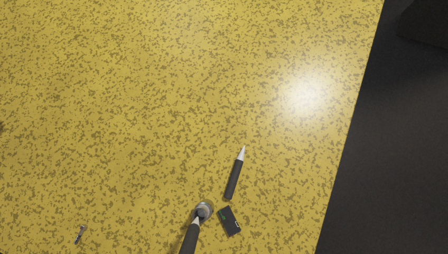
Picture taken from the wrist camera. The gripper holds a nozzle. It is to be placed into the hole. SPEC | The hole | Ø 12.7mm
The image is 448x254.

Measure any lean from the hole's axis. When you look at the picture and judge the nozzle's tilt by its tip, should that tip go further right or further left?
The tip should go further right.
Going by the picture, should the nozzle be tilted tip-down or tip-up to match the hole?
tip-down
